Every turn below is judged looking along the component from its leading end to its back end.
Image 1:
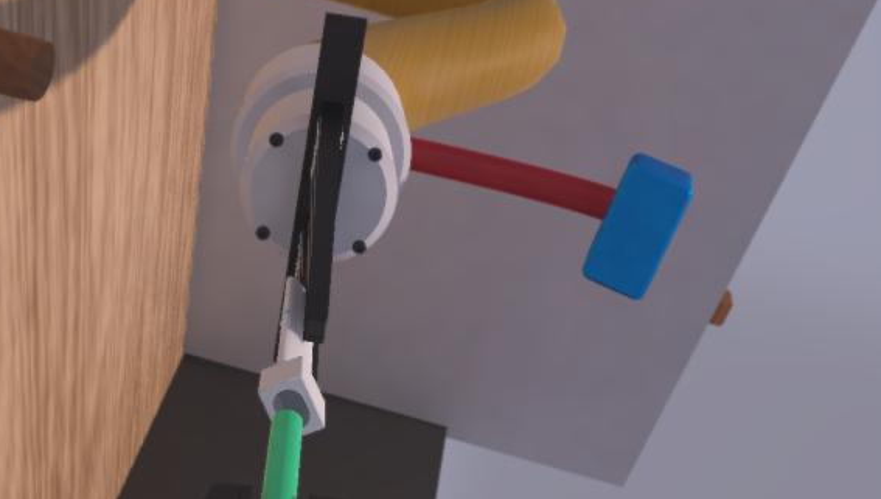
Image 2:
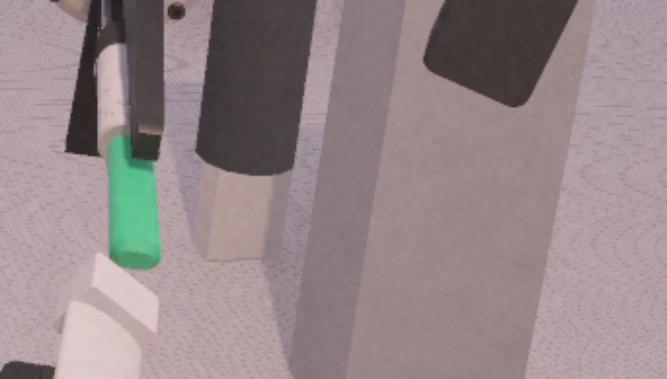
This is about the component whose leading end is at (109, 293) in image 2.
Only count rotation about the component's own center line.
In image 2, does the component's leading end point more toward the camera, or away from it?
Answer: Away
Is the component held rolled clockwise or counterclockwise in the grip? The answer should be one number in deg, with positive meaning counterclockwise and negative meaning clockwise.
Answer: 31
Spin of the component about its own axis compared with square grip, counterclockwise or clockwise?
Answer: Counterclockwise
